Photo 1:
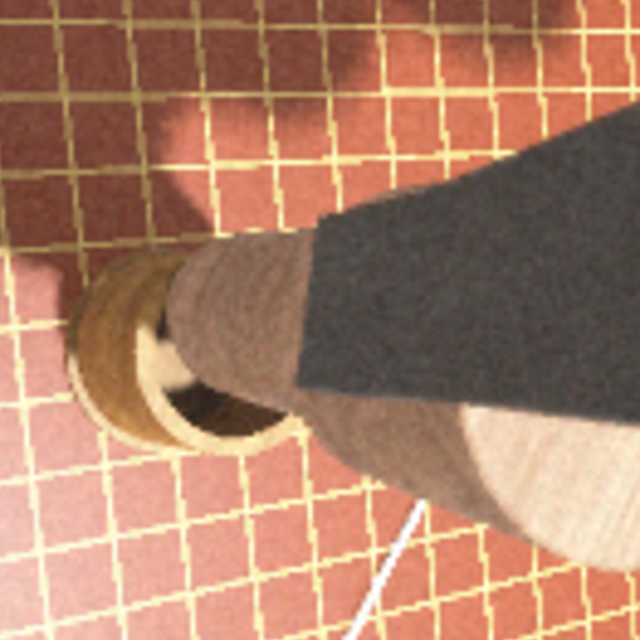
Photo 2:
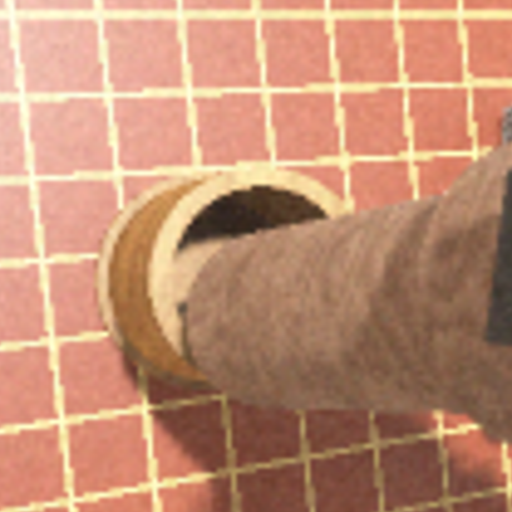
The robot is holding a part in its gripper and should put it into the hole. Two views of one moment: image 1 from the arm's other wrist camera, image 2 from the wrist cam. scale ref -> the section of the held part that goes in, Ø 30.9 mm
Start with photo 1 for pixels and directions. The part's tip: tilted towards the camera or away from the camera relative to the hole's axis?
away
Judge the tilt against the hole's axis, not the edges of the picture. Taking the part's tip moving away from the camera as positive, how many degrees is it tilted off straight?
7.8°
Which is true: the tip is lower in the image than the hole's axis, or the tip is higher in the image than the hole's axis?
higher
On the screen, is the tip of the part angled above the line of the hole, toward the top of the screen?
Yes
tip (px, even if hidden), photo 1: (244, 313)
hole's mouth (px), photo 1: (236, 352)
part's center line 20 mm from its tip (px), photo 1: (277, 318)
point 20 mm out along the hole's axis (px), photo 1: (283, 353)
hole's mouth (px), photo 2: (266, 278)
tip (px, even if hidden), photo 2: (266, 320)
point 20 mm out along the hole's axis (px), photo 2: (304, 277)
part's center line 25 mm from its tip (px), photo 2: (334, 314)
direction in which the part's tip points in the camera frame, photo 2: [-0.63, 0.06, 0.77]
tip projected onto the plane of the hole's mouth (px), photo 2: (262, 319)
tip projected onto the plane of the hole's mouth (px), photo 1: (240, 314)
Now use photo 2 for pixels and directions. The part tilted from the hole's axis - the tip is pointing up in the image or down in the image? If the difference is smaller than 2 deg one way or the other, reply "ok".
down
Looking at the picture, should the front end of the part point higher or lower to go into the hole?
higher
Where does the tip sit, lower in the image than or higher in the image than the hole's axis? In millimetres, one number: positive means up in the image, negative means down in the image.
-7
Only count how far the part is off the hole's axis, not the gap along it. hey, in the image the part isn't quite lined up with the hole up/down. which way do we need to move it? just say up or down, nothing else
up
